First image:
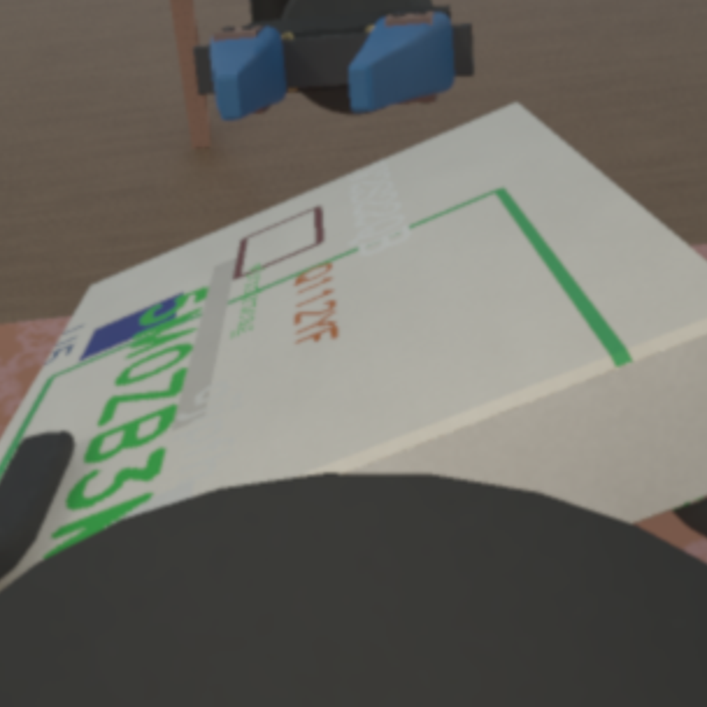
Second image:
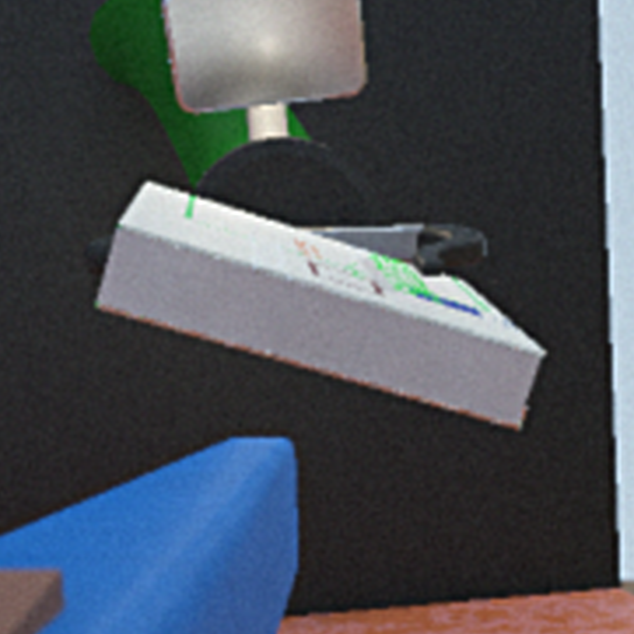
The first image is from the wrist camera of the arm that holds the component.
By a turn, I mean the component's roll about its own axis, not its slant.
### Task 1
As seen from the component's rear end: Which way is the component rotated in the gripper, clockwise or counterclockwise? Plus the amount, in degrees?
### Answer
19 deg counterclockwise

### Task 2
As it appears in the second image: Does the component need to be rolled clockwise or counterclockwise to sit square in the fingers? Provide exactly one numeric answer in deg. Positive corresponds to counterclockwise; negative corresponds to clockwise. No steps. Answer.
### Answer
19

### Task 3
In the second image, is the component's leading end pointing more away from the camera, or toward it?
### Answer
Toward

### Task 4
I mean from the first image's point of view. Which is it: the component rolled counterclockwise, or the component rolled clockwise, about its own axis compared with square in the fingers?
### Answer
Counterclockwise

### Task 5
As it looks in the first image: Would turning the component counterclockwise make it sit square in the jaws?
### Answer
No
